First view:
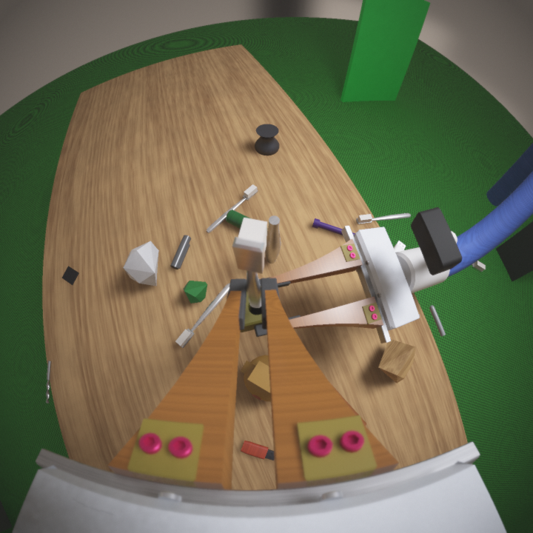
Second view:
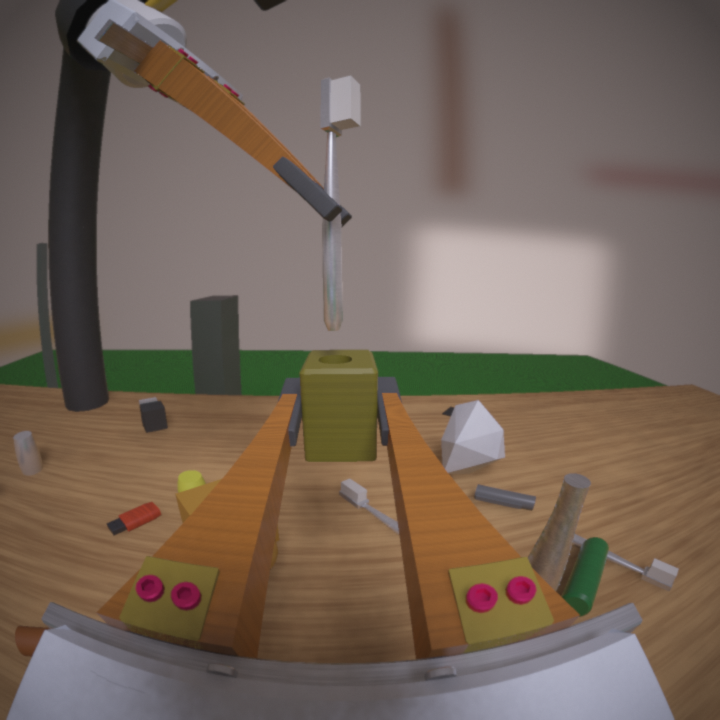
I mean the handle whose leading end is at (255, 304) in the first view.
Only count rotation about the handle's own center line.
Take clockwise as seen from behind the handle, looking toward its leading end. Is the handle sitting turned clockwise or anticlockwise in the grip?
clockwise
